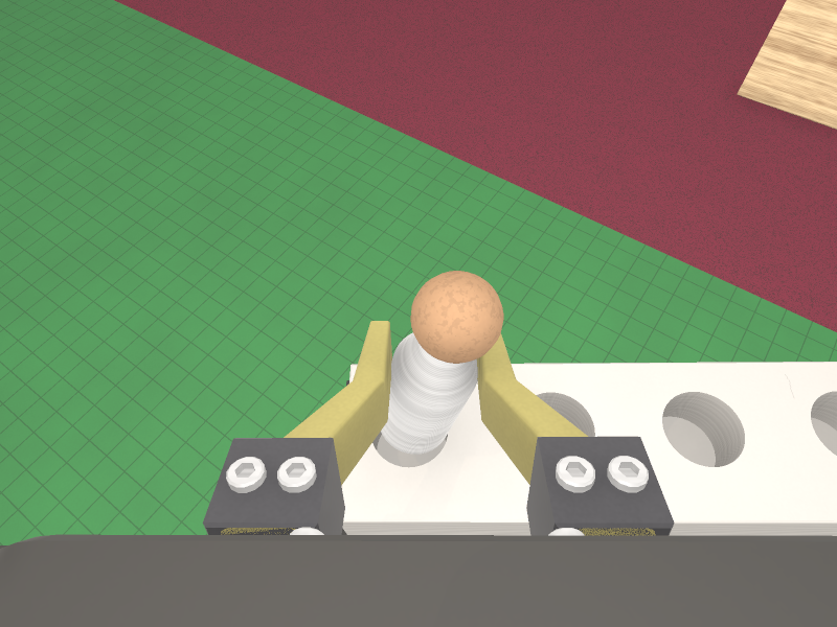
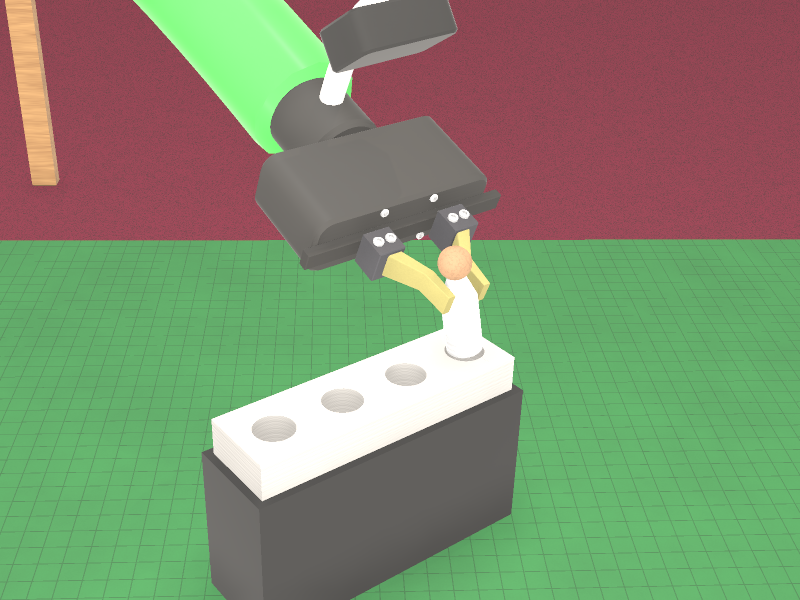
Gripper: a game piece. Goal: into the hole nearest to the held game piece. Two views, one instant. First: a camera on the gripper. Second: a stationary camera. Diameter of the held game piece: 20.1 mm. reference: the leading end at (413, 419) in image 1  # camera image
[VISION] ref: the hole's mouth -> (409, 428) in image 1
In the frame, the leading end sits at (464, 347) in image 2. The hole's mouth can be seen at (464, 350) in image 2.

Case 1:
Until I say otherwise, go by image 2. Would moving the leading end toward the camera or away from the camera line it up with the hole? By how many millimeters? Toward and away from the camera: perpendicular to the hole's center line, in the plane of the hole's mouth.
Away, 2.0 mm

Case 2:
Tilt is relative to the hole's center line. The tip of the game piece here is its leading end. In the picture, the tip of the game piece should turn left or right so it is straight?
left

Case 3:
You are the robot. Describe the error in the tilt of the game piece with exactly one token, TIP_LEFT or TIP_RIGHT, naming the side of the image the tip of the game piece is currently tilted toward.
TIP_RIGHT

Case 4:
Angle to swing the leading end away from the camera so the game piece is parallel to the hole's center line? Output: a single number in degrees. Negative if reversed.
-7
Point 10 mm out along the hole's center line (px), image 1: (407, 415)
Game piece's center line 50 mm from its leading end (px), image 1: (450, 332)
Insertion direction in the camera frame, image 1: [0.03, 0.53, 0.85]
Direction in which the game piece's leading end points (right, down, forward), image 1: [-0.16, 0.51, 0.84]
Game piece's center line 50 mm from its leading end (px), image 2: (455, 272)
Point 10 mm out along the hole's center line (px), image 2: (465, 334)
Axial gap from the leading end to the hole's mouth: 3.3 mm
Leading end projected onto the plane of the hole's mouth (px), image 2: (464, 352)
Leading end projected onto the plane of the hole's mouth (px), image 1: (414, 423)

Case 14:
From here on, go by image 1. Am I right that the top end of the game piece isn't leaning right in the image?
No
